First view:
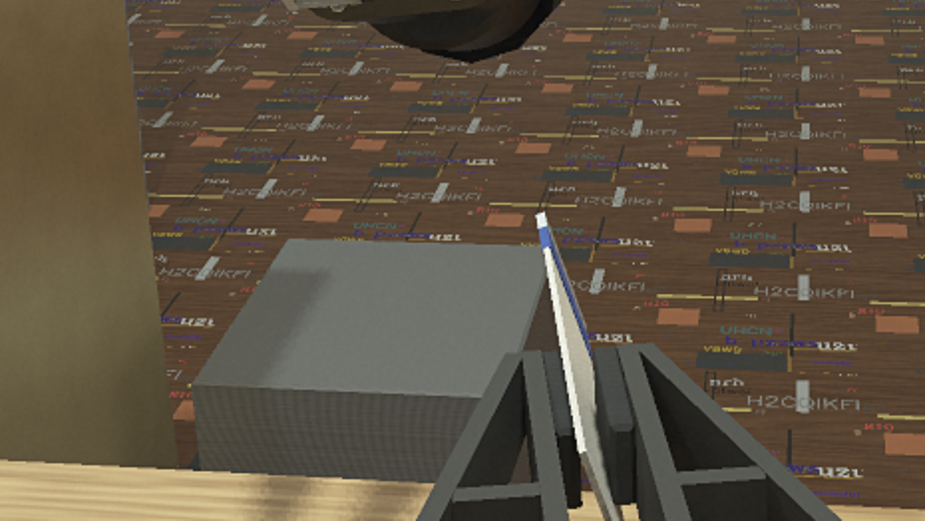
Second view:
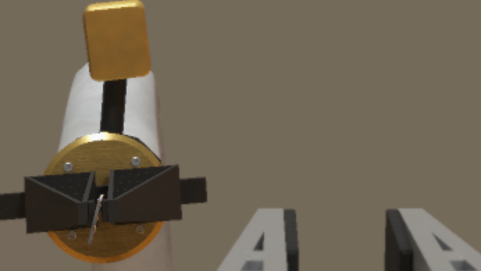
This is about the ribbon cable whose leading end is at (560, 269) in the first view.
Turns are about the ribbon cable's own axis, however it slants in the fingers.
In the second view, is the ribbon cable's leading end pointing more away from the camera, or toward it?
toward
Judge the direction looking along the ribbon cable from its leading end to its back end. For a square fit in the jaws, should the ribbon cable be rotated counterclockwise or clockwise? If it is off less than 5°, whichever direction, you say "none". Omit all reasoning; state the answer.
counterclockwise
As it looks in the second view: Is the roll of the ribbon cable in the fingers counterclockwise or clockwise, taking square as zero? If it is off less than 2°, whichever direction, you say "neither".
clockwise
